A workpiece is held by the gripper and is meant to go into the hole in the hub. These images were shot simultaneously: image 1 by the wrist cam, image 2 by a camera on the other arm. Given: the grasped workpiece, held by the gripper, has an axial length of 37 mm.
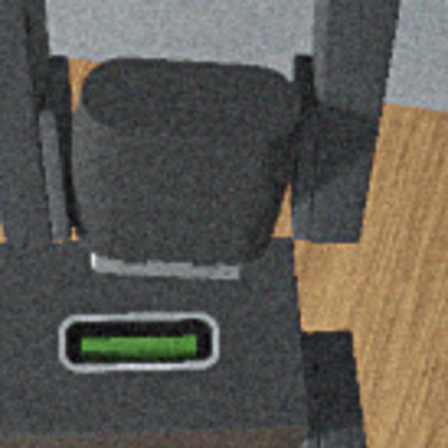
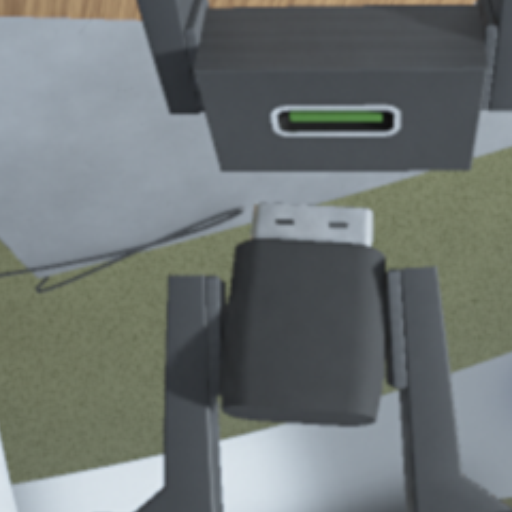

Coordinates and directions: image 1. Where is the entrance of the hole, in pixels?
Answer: (138, 341)

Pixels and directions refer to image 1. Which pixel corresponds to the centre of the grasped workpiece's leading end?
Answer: (168, 256)

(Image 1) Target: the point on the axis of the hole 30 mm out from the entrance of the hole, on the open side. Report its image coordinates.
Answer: (141, 252)

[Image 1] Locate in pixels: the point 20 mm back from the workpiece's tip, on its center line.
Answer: (179, 177)

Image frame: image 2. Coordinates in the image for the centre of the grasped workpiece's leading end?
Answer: (313, 213)

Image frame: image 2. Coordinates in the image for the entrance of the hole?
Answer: (336, 121)

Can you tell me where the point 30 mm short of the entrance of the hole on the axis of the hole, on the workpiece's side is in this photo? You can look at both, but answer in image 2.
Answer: (332, 269)

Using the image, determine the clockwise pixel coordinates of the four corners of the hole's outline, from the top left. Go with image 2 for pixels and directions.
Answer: (275, 109), (395, 108), (394, 132), (279, 133)

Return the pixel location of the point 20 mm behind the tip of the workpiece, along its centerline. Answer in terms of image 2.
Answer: (305, 319)

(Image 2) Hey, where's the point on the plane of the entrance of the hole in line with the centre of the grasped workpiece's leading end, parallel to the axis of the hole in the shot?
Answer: (316, 141)

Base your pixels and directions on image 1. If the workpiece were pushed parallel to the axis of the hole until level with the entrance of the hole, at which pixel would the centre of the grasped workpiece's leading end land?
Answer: (164, 302)

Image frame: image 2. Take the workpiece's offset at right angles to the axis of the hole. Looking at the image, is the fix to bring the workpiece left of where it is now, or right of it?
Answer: The fix is to bring it right.

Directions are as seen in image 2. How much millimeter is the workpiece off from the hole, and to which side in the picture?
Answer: 4 mm to the left

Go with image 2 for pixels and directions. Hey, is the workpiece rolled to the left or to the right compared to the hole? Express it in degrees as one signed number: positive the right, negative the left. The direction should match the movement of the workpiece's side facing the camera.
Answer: +4

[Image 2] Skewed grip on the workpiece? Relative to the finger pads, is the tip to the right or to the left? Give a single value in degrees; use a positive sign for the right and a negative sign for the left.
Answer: +6

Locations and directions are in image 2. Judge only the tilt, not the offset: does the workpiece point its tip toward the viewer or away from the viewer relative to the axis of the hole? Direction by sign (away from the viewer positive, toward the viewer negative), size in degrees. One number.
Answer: -3

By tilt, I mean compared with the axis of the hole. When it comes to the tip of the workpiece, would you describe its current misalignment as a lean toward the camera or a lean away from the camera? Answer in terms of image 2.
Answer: Toward

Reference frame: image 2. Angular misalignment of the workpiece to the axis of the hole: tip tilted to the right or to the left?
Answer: right

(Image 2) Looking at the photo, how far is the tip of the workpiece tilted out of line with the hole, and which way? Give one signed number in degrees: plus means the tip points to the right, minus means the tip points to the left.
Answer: 2°

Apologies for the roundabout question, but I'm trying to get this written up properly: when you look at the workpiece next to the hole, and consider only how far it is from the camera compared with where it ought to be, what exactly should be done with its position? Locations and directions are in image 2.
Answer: Move it closer to the camera

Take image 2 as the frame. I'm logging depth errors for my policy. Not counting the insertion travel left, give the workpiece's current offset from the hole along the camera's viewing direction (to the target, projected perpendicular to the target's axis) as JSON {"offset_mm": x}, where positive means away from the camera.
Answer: {"offset_mm": 6}

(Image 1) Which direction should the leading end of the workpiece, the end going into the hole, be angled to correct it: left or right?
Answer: right

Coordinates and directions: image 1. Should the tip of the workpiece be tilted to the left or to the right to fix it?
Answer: The tip should be tilted to the right.

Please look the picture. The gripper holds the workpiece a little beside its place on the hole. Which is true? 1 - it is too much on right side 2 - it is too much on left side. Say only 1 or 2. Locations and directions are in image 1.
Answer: 1
